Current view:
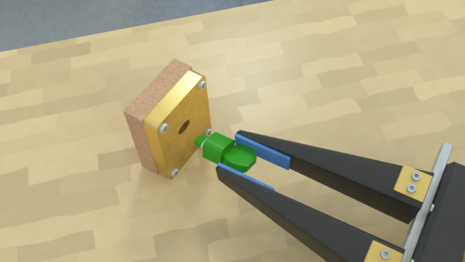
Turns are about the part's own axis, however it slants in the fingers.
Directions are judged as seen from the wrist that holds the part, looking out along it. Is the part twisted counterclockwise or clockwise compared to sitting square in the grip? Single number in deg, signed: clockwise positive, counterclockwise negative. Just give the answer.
+26.1

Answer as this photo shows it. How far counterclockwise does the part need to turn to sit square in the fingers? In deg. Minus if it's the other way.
+26.1

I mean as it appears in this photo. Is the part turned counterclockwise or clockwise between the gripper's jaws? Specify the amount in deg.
26.1 degrees clockwise

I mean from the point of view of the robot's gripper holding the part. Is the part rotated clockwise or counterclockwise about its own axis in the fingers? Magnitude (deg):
26.1 degrees clockwise

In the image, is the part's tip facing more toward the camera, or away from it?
away
